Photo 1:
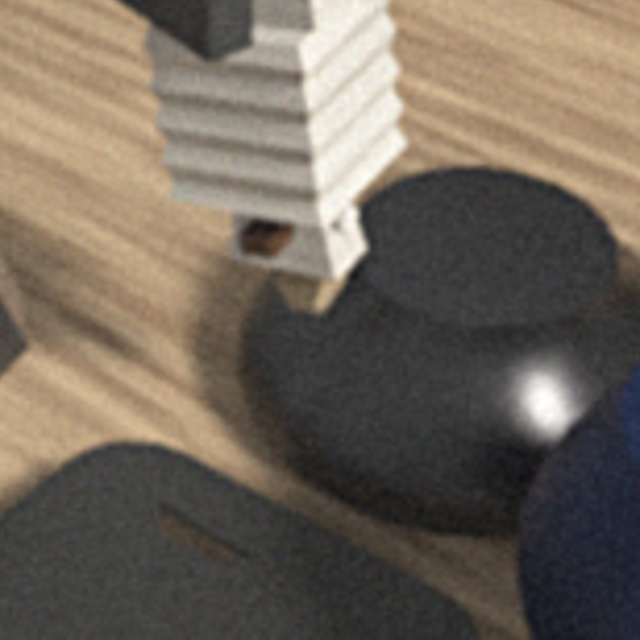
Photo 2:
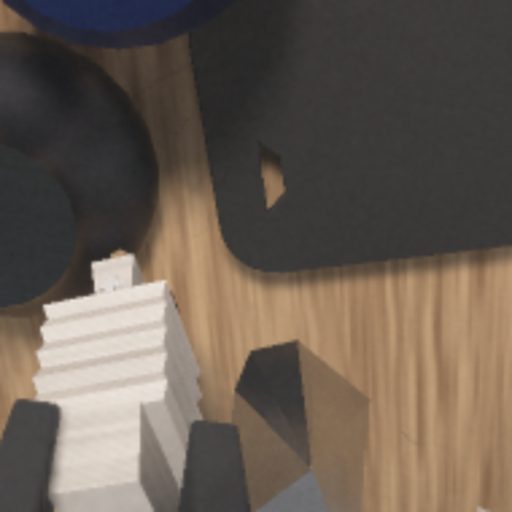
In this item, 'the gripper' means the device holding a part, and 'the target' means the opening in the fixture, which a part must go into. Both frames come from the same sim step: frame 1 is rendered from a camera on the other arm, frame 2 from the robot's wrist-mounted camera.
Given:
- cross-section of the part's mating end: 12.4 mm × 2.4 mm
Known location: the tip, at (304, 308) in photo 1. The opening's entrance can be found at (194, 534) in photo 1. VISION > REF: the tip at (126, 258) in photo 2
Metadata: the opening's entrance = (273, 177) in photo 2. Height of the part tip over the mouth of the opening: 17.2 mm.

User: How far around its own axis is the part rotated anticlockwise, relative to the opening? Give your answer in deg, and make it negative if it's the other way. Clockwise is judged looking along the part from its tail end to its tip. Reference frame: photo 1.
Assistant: +6
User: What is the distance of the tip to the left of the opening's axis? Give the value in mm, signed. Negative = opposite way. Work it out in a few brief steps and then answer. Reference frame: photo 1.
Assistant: Tip at (304, 308), opening at (194, 534)
Gap along the axis ≈ 17.2 mm
Pushed straight in, it lands at (296, 401)
Its miss has a component of 93.9 px to the right
Scale that way ≈ 7.35 px/mm
Offset = 93.9 / 7.35 = 12.8 mm
So: -12.8
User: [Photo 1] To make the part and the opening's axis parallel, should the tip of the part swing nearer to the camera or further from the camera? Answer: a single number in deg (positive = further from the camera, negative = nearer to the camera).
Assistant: +6
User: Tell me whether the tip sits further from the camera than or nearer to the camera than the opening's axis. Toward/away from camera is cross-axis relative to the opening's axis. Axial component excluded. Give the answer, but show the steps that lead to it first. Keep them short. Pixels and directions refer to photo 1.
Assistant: Photo 1: tip at (304, 308), opening at (194, 534)
Photo 2: tip at (126, 258), opening at (273, 177)
Let g be the gap along the axis, d the offset away from photo 1's camera, and s the offset to the right in photo 1
s ≈ 12.8 mm
In photo 1 it looks 31.6 mm out along the axis: 0.7 g + 0.72 d - 0.02 s = 31.6
In photo 2 it looks -30.3 mm across the axis (right is positive): -0.84 d - 0.53 s = -30.3
Solving: g = 16.7 mm, d = 28.0 mm
So: further
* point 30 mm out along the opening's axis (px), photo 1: (200, 367)
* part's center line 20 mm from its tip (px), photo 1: (288, 183)
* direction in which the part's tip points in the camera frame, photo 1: [0.21, 0.80, 0.56]
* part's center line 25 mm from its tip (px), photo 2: (123, 352)
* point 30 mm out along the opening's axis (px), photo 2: (285, 249)
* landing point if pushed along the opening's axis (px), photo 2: (132, 218)
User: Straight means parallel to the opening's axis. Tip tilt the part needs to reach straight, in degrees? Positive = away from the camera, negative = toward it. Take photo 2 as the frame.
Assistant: +11°
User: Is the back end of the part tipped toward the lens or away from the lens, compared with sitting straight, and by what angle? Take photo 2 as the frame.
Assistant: Away from the lens, 11°
